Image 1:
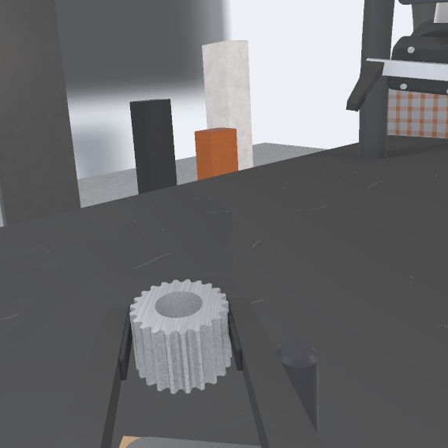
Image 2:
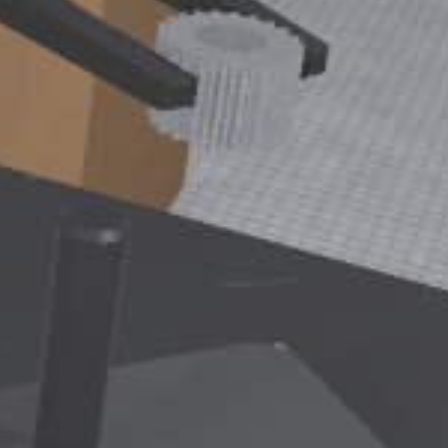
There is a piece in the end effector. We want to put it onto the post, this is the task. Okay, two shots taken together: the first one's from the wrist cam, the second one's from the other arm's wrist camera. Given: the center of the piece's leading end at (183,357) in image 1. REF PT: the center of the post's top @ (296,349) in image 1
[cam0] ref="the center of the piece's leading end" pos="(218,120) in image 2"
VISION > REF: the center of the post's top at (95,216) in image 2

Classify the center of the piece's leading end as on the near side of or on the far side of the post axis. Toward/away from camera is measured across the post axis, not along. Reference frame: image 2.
Far side

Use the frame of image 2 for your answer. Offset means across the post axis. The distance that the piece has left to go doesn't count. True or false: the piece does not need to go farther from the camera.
True

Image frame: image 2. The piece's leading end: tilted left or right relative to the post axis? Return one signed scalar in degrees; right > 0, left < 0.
+1

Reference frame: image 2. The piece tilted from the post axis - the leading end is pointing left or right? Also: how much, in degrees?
Right, 1°

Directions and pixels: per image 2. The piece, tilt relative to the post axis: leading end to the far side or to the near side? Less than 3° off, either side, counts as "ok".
ok
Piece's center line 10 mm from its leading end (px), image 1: (180,327)
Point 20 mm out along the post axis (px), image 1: (295,293)
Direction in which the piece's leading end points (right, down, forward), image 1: [0.08, 0.97, 0.21]
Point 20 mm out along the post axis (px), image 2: (108,118)
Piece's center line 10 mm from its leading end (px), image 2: (225,74)
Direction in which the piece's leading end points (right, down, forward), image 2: [-0.10, 0.92, 0.37]
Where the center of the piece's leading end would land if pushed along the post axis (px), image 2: (212,154)
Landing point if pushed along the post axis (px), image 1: (185,379)

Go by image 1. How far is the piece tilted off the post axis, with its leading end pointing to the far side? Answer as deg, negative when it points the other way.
+1

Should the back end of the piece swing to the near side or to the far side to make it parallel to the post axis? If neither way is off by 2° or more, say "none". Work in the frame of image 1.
none
